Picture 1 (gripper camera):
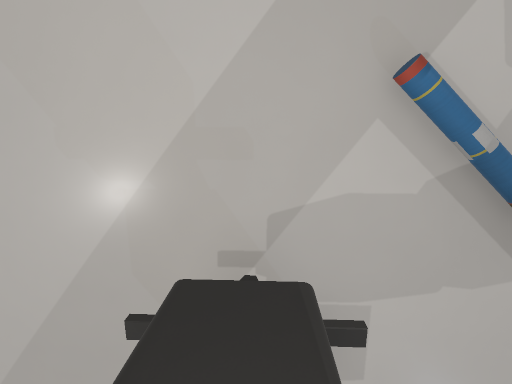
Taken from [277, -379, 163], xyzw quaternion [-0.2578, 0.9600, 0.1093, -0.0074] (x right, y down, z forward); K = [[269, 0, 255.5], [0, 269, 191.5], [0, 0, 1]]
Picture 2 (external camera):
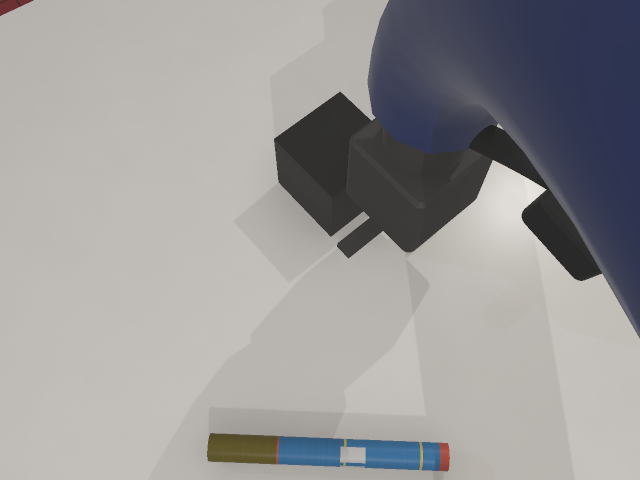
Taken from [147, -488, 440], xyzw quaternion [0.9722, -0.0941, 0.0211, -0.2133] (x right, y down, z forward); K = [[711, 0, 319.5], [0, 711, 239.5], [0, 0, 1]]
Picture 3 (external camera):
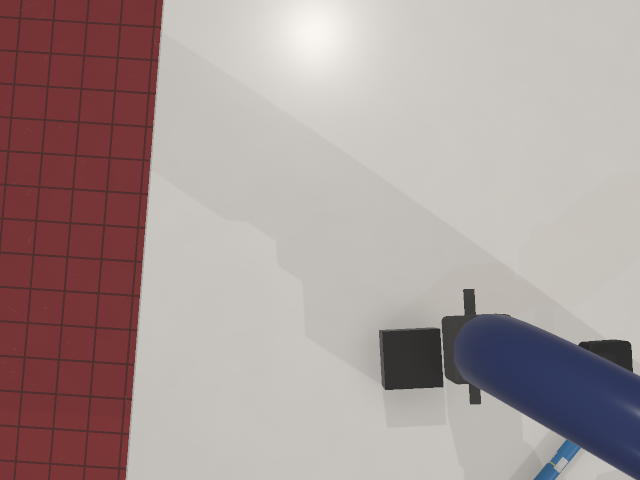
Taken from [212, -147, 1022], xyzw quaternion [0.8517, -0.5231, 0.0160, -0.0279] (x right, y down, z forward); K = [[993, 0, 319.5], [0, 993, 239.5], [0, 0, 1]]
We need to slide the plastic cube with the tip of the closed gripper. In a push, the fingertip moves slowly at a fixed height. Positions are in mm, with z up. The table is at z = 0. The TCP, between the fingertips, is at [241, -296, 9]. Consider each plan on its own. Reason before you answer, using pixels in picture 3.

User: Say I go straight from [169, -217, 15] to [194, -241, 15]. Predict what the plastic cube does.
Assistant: Center of mass: [410, 357]
Path: [364, 373] to [396, 361]
The line of the push goes through the center of mass.
That leaves almost no lever to turn it.
Answer: It slides along with almost no turn.

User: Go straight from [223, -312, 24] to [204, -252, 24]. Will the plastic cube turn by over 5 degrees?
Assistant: Center of mass: [410, 357]
Path: [473, 368] to [411, 358]
The line of the push goes through the center of mass.
That leaves almost no lever to turn it.
Answer: No

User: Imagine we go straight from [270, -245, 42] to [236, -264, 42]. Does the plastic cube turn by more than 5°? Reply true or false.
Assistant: Center of mass: [410, 357]
Path: [437, 296] to [438, 336]
Looking along the push, its line passes 28 mm left of the center of mass.
Pushing on the left turns it clockwise.
Answer: true
